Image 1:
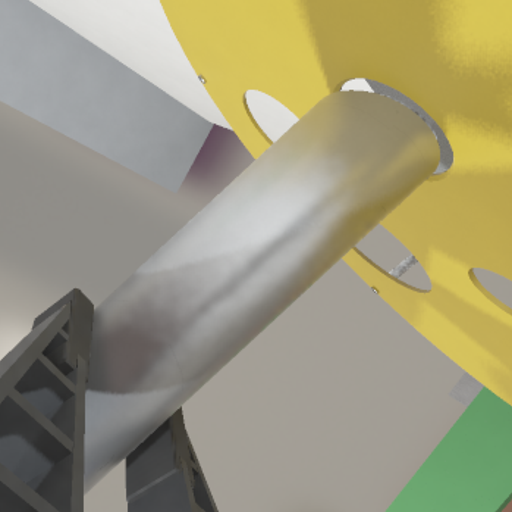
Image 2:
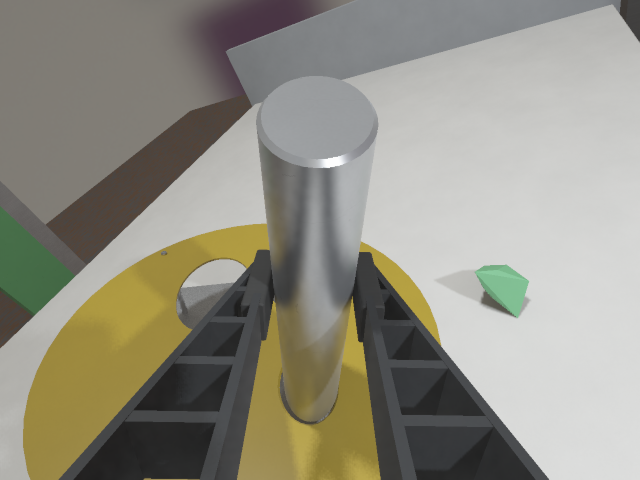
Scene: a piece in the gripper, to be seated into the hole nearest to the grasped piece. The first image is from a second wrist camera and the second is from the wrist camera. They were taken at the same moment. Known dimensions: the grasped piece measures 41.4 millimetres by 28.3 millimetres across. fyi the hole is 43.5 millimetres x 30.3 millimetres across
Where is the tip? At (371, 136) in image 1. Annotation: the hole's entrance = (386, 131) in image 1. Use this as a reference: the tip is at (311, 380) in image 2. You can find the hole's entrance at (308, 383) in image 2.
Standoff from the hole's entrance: 3.8 mm
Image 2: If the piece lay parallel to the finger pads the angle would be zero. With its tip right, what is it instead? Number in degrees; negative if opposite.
0.0
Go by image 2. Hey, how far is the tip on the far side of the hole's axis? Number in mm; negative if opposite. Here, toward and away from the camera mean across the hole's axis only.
-1.2
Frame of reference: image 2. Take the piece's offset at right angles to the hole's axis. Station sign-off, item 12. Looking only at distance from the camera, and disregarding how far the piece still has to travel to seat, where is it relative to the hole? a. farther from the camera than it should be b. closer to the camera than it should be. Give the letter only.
b
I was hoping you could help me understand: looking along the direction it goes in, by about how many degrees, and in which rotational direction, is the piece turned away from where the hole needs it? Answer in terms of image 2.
6.8° clockwise
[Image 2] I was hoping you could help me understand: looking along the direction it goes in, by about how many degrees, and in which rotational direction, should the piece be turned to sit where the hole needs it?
6.8° counterclockwise
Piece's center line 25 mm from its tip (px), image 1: (295, 207)
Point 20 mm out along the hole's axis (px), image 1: (321, 189)
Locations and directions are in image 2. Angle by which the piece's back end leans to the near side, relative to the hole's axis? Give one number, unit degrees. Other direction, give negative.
10.9
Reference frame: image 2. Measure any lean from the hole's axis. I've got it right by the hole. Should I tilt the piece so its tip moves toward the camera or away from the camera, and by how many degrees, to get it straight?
Tip toward the camera, 10.9°
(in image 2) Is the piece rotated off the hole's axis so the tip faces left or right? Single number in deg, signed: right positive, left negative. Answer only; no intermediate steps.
-2.5
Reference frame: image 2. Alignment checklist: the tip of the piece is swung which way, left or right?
left
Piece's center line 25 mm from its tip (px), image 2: (311, 358)
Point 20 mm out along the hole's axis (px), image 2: (305, 359)
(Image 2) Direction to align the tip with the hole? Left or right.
Left
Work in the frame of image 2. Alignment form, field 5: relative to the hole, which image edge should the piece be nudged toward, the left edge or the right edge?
Left edge
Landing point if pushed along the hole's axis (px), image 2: (311, 384)
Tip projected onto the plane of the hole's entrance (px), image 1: (384, 125)
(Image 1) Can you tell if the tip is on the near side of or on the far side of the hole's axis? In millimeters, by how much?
Near side, 1.7 mm
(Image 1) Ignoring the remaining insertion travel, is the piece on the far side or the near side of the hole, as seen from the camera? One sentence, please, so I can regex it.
It is on the near side.
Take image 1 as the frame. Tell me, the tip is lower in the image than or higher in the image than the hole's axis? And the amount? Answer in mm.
Higher, 1.4 mm
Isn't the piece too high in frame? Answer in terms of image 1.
Yes
